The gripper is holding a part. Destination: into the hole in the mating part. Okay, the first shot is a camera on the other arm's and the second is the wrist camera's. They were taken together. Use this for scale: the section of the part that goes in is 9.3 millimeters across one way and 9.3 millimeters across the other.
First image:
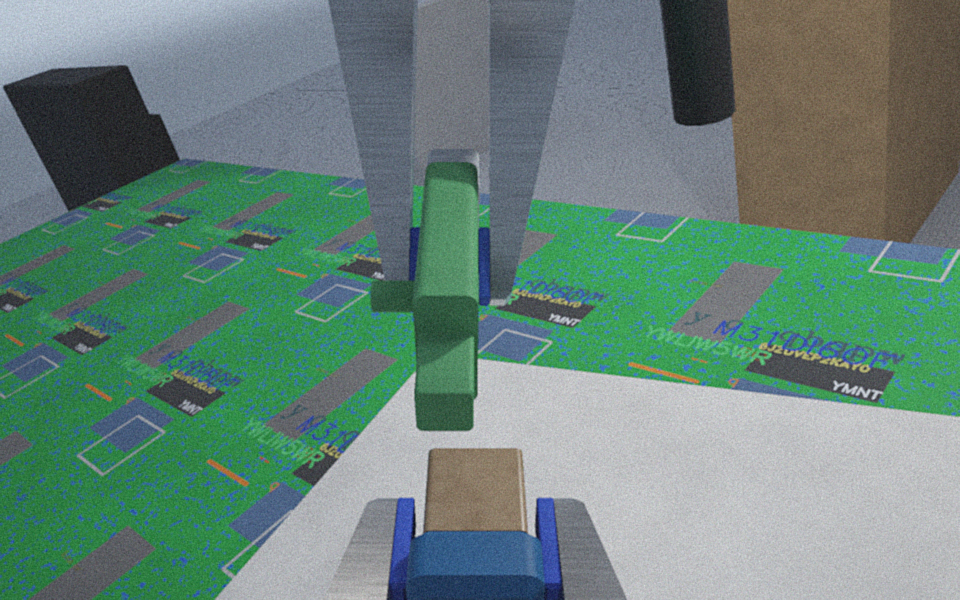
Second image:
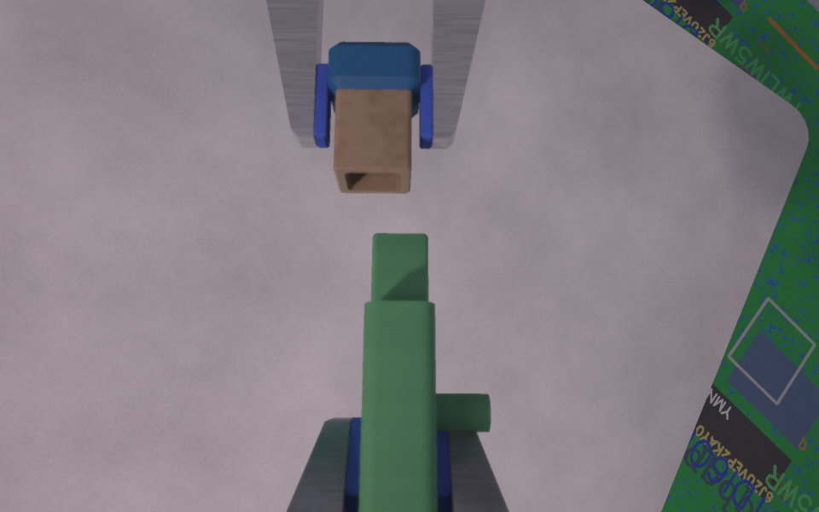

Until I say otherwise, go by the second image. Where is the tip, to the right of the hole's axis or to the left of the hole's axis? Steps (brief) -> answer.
Tip at (400, 242), hole at (373, 182)
Gap along the axis ≈ 11.6 mm
Pushed straight in, it lands at (400, 178)
Its miss has a component of 27.2 px to the right
Scale that way ≈ 5.65 px/mm
Offset = 27.2 / 5.65 = 4.8 mm
=> right
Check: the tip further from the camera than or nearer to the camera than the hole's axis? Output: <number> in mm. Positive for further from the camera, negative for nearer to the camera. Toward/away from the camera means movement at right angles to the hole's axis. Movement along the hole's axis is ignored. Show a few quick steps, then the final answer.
The second image: tip at (400, 242), hole at (373, 182)
The first image: tip at (444, 412), hole at (475, 479)
Let g be the gap along the axis, d the offset away from the second image's camera, and s the offset to the right in the second image
s ≈ 4.8 mm
In the second image it looks 10.1 mm out along the axis: 0.94 g + 0.33 d - 0.01 s = 10.1
In the first image it looks 10.1 mm out along the axis: 0.73 g - 0.68 d - 0.01 s = 10.1
Solving: g = 11.6 mm, d = -2.4 mm
=> -2.4
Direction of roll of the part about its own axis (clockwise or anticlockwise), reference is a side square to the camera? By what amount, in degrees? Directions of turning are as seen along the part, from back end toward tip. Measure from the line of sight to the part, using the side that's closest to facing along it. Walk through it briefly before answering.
Across its tip, its midline runs from (374, 242) to (425, 242)
Square to the camera, that would run from (374, 242) to (425, 242)
So it's rolled about 0°
=> 0 deg
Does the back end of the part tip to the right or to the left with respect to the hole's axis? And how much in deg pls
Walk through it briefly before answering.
Tip at (400, 242)
30 mm back along its center line: (398, 422)
If it were straight, that would be at (398, 423)
The difference has a component of 0.5 px to the left
At about 6.3 px/mm, that's 0.5 / 6.3 = 0.1 mm
Its back end leans asin(0.1 / 30) = 0° that way
=> 0 deg
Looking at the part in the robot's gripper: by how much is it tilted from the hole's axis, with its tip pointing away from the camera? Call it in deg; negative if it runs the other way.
+6
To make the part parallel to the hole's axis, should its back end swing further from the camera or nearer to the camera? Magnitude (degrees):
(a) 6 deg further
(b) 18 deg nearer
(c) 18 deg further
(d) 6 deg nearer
a
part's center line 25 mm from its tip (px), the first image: (448, 308)
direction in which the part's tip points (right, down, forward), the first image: [0.00, 0.64, -0.77]
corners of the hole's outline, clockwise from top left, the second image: (344, 172), (401, 173), (400, 191), (348, 190)
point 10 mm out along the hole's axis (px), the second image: (372, 236)
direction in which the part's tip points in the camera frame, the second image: [0.01, -0.94, 0.33]
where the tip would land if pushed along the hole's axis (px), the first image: (441, 468)
